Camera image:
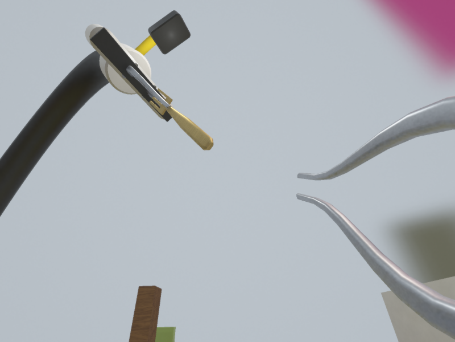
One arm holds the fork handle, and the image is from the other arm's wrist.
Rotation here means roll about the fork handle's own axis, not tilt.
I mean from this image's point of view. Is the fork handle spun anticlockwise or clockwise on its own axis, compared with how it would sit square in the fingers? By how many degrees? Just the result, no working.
15.2° anticlockwise
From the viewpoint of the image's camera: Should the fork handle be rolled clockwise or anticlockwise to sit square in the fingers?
clockwise
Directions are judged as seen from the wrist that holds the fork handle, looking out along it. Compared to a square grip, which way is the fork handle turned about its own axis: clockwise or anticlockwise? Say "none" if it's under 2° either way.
clockwise
